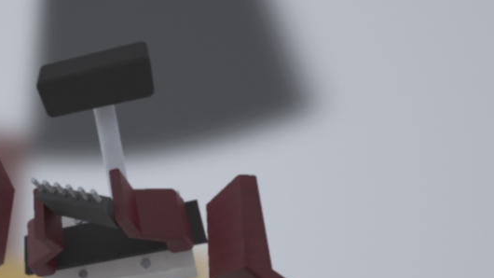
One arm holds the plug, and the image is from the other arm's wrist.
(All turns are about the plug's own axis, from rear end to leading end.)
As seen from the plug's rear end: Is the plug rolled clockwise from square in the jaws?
no
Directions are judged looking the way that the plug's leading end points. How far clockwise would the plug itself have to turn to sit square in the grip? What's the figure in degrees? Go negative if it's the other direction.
+25
